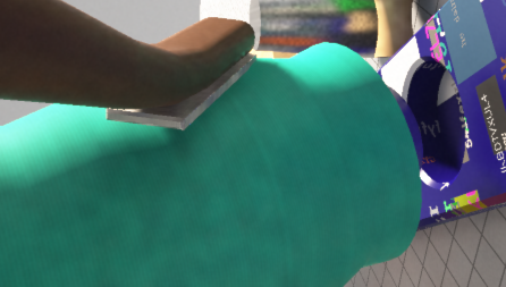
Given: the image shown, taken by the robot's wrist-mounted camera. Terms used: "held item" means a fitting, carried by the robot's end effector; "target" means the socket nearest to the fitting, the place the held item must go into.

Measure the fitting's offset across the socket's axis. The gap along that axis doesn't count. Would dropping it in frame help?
No
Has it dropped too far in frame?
Yes
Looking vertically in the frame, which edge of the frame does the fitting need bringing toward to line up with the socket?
The top edge
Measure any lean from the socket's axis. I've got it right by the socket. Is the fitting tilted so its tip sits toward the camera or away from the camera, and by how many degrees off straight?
Tip away from the camera, 14°
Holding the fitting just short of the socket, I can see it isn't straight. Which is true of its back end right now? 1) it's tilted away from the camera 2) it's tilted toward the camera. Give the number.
2
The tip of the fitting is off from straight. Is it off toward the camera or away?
away
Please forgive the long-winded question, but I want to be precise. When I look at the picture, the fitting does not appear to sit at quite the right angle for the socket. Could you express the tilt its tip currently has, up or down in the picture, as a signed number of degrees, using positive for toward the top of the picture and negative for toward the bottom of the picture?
+11°
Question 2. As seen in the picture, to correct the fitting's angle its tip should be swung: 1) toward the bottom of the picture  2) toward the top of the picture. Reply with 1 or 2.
1
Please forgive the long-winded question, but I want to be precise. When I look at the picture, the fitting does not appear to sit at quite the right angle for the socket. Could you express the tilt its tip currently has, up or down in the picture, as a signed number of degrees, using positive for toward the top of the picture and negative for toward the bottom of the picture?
+11°
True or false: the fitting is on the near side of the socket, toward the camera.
True
